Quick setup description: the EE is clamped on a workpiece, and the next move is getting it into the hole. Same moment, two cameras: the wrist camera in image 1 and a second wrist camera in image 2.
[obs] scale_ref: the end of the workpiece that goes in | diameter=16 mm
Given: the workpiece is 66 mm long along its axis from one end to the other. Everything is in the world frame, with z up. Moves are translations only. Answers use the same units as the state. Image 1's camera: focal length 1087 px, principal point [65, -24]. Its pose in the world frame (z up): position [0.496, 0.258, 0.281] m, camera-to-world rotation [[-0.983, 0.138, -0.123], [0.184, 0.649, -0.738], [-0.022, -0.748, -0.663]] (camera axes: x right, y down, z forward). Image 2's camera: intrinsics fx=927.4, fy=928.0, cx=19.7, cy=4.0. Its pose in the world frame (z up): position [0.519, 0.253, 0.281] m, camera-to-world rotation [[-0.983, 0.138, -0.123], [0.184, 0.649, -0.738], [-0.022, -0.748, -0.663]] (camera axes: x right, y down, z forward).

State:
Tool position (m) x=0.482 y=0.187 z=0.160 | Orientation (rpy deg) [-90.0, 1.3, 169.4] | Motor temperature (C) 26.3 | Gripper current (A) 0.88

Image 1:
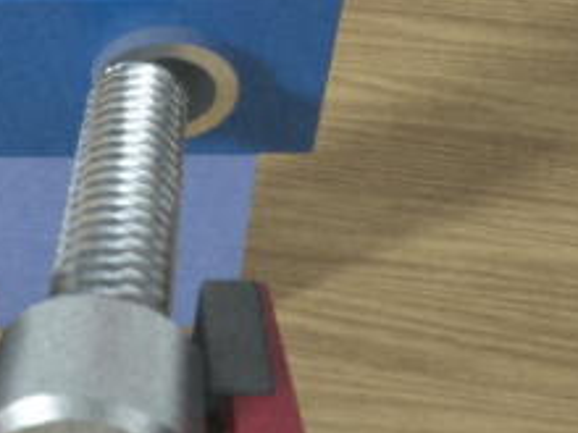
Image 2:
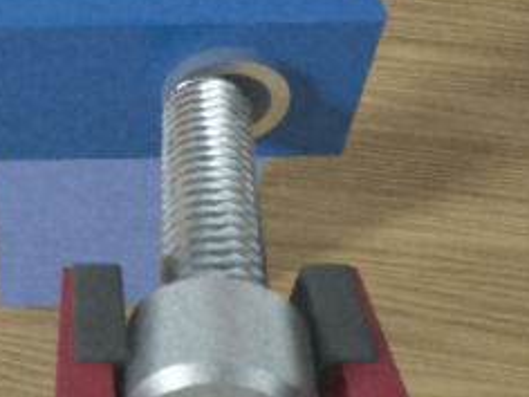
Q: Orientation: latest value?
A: [-90.0, 1.3, 169.4]
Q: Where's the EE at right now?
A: x=0.482 y=0.187 z=0.160
